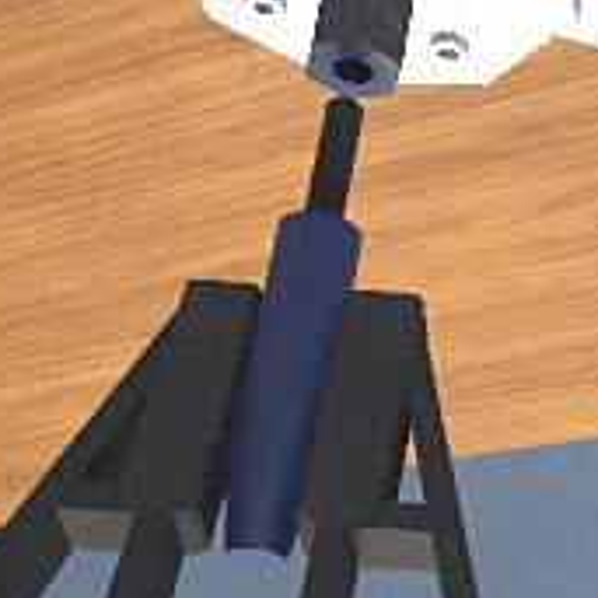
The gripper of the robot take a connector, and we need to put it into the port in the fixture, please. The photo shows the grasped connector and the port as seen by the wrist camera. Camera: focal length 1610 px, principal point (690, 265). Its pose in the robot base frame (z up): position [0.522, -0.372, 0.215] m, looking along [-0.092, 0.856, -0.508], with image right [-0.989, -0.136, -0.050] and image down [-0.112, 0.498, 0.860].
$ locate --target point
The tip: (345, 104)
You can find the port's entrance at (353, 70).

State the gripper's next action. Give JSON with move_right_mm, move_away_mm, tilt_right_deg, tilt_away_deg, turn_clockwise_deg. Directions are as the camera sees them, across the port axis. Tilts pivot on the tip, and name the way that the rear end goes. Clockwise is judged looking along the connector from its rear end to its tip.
{"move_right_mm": 0.1, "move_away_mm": 0.2, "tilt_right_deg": 0, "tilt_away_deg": 0, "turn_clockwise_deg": 0}
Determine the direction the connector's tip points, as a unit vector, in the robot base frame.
[0.00, 0.00, -1.00]
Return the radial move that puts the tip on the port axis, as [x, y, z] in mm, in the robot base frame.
[0.0, 0.2, 0.0]
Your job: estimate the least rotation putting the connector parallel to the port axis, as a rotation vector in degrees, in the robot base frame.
[0, 0, 0]
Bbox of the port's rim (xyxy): [332, 57, 374, 83]
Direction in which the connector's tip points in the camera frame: [0.05, -0.86, 0.51]
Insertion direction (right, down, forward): [0.05, -0.86, 0.51]
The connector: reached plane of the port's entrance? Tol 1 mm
No
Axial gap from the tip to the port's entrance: 4.0 mm
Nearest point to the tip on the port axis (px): (346, 105)
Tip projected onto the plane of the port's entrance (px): (352, 69)
